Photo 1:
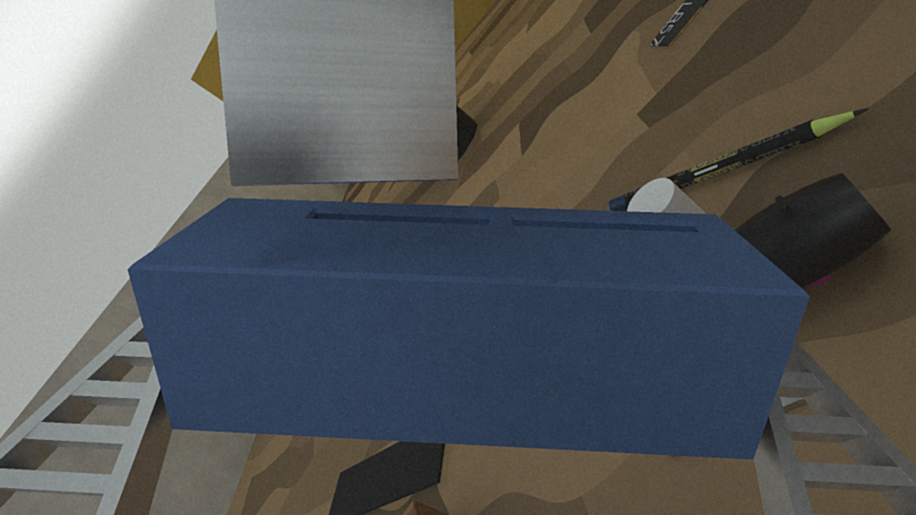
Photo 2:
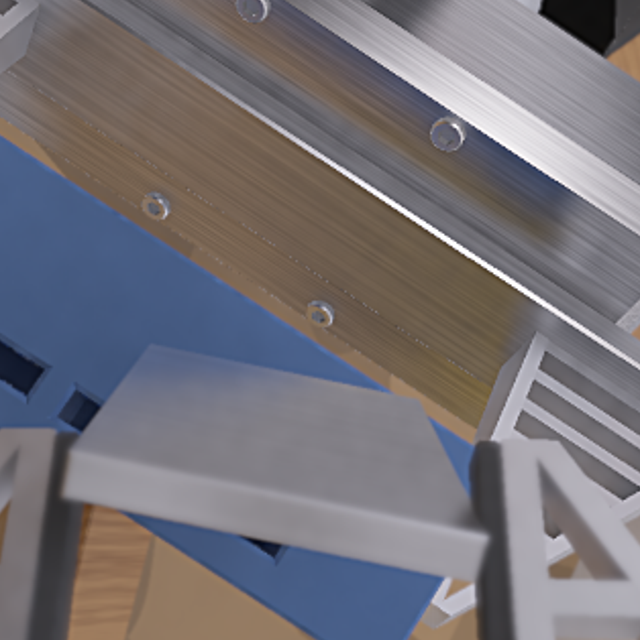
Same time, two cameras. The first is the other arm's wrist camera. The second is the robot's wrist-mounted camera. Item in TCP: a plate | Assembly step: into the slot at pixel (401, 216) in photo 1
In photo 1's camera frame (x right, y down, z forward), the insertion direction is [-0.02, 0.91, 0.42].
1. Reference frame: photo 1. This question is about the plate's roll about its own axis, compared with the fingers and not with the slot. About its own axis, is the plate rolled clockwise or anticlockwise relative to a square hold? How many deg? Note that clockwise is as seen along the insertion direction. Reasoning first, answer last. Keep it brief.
Across its tip, its midline runs from [232, 186] to [454, 180]
Square in the fingers, that would run from [232, 186] to [446, 180]
So it's rolled about 11° clockwise
Answer: 11° clockwise
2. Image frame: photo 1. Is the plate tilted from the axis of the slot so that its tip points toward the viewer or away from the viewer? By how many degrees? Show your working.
If it were straight, the plate would be seen about 73° from end-on
It's seen about 90° from end-on
Its back end leans 90 - 73 = 17° away from the viewer, so its tip points toward the viewer
Answer: 17° toward
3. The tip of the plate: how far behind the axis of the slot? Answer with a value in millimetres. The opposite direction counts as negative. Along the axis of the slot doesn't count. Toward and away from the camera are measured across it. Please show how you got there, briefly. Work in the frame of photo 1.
Tip at [350, 183], slot at [401, 216]
Gap along the axis ≈ 9.7 mm
Pushed straight in, it lands at [355, 249]
Its miss has a component of 31.0 px toward the viewer
Scale that way ≈ 2.43 px/mm
Offset = 31.0 / 2.43 = 12.8 mm
Answer: -12.8
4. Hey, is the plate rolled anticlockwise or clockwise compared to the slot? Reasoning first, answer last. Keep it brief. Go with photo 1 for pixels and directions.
Across its tip, its midline runs from [232, 186] to [454, 180]
Matched to the slot, that would run from [244, 186] to [459, 180]
So it's rolled about 22° anticlockwise
Answer: anticlockwise
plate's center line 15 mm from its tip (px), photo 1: [344, 66]
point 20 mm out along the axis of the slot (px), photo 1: [397, 90]
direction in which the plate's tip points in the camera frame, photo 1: [0.03, 0.99, 0.15]
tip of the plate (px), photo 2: [281, 386]
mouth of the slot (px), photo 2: [174, 473]
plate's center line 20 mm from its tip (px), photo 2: [279, 429]
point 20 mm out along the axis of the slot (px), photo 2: [176, 474]
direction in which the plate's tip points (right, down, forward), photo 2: [0.02, -0.17, 0.98]
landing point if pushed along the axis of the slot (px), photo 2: [273, 392]
